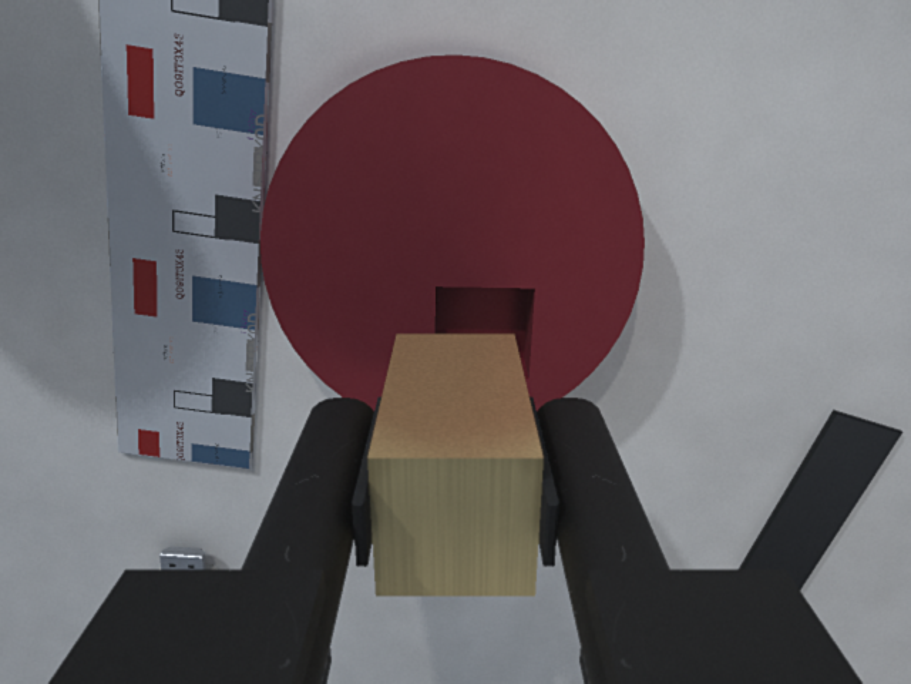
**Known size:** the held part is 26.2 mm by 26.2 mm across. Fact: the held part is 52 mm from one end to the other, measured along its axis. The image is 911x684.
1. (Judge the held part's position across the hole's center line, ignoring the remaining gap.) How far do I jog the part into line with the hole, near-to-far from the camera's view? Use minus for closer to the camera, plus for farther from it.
-0.9 mm

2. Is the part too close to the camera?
No.

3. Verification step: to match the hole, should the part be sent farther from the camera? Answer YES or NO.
NO

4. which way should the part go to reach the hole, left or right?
right
